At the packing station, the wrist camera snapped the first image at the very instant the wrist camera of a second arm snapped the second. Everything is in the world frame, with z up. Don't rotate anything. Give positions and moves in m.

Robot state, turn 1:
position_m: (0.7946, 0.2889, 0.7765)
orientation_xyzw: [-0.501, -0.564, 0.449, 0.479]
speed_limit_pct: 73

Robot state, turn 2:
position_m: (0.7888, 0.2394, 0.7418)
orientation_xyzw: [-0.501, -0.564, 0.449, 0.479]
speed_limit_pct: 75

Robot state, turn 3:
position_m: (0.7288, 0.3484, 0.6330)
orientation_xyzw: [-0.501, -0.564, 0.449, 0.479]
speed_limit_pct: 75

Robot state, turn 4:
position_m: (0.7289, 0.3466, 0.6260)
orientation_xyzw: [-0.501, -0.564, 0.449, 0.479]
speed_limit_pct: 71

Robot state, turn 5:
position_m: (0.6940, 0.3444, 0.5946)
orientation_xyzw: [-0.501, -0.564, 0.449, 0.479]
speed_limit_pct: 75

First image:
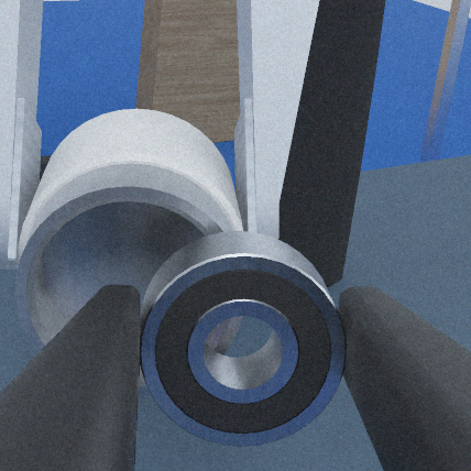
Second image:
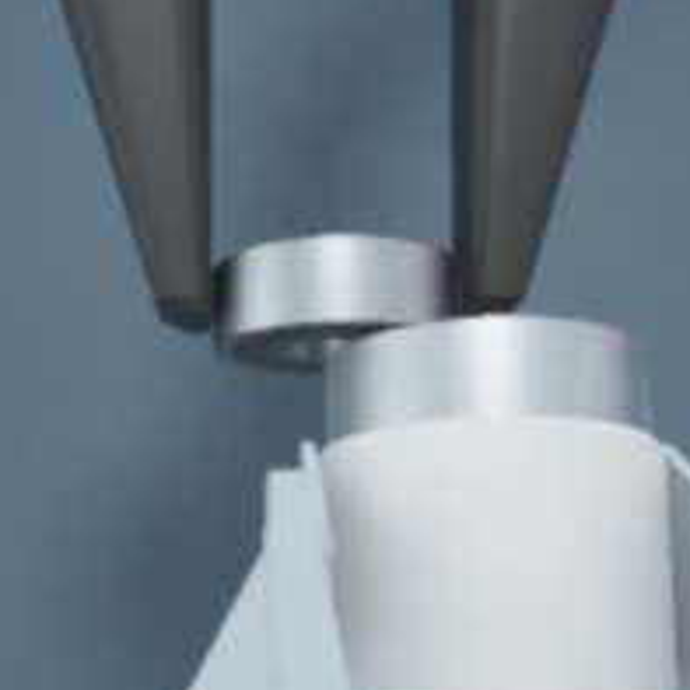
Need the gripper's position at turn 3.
(0.7288, 0.3484, 0.6330)
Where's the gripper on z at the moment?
0.5946 m
